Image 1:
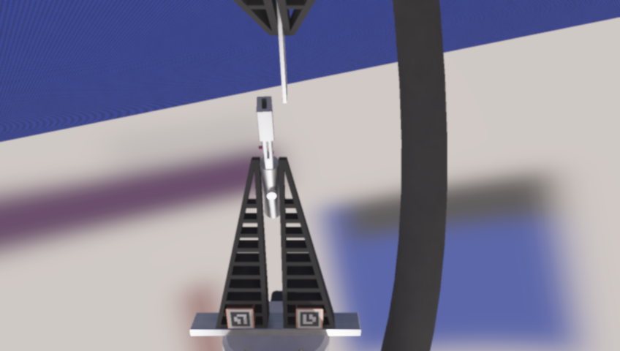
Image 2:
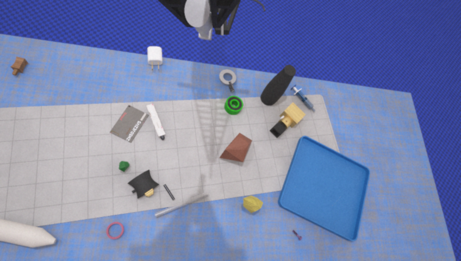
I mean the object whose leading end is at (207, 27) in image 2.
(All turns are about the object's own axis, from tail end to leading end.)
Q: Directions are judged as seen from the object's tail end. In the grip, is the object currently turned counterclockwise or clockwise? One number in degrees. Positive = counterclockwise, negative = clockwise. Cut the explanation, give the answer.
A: -6.1

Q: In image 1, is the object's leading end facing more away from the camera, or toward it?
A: Toward
